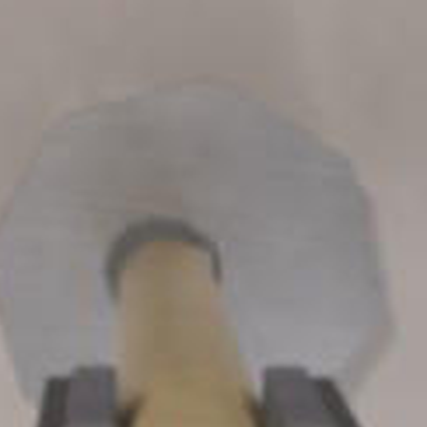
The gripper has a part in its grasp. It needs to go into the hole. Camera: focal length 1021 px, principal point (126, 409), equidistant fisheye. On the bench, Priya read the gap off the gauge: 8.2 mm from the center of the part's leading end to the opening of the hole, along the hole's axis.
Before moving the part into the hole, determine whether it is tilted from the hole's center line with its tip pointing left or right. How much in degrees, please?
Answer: 0°

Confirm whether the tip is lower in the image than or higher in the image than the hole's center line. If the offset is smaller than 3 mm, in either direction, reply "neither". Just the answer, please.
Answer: neither

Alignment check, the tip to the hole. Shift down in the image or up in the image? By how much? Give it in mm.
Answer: 1.4 mm up
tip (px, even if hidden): (166, 284)
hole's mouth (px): (162, 271)
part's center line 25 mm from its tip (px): (170, 310)
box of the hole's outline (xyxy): [110, 220, 214, 321]
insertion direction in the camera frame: [-0.01, -0.36, 0.93]
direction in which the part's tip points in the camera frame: [0.00, -0.36, 0.93]
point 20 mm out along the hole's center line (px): (165, 290)
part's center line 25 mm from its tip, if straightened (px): (171, 310)
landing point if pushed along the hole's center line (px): (165, 276)
